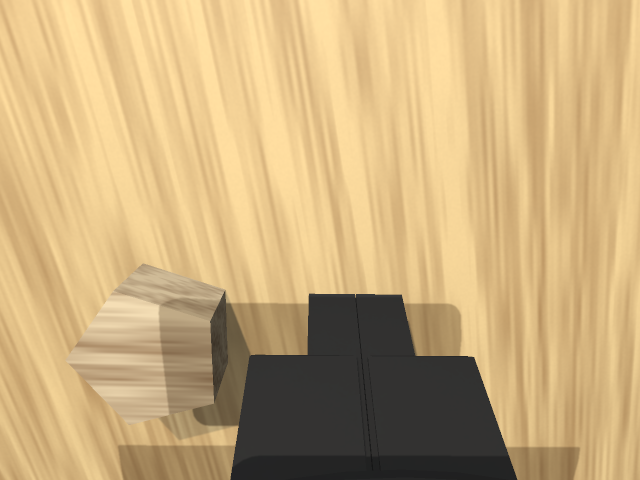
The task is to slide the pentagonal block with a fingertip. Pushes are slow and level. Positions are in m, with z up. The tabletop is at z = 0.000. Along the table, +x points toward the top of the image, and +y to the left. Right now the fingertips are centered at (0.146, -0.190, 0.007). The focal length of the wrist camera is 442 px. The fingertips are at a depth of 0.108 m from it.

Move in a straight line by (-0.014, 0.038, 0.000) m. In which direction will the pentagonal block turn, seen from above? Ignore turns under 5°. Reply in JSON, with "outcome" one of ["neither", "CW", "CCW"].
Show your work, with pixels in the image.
The push goes from (352, 325) to (199, 374).
In the image, it goes mostly left.
The center of mass is at (159, 342).
The push's line passes below the center of mass.
Pushing left, below the center of mass, turns it clockwise.
Answer: {"outcome": "CW"}

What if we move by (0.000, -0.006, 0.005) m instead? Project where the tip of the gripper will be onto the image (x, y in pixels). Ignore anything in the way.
(377, 334)

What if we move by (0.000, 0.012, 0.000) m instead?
(302, 325)
